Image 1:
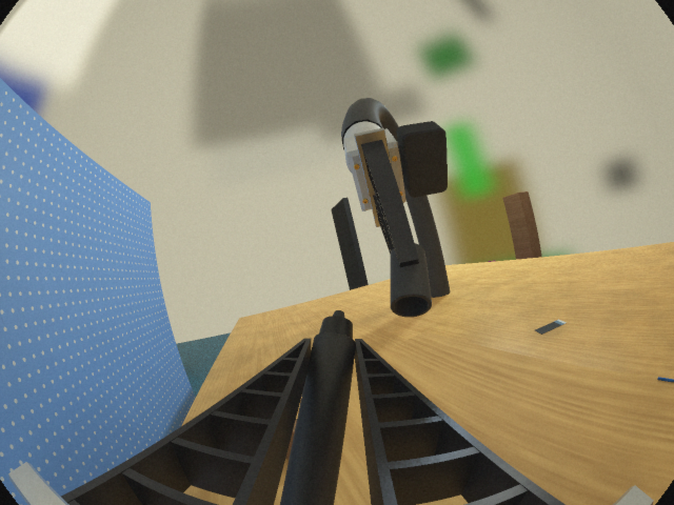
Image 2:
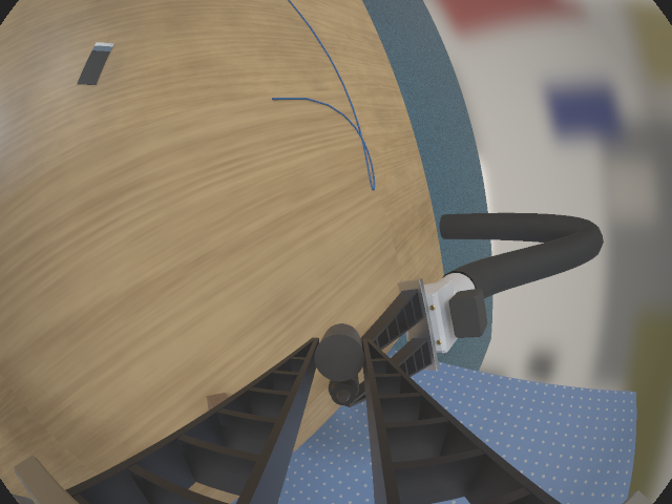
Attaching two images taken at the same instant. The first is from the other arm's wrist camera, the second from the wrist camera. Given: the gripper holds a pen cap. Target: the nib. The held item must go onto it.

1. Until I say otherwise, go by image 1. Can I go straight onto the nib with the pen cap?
No. Move the pen cap 33.8 mm left and 4.9 mm farther from the camera. Then push it straight on.
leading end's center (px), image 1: x=411, y=306
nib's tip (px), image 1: x=339, y=312
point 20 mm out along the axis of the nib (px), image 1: x=344, y=280
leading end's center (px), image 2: x=341, y=341
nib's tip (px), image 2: x=343, y=399
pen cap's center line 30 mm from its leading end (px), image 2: x=339, y=356
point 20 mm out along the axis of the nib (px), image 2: x=342, y=415
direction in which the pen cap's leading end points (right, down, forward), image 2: [0.05, 0.15, 0.99]
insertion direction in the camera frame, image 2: [0.05, 0.15, 0.99]
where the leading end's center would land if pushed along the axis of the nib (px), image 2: x=341, y=341
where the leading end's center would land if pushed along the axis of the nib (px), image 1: x=411, y=310
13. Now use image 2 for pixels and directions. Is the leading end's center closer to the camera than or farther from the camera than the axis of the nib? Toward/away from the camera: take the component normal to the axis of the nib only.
closer
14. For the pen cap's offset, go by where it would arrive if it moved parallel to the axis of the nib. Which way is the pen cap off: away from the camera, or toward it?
toward
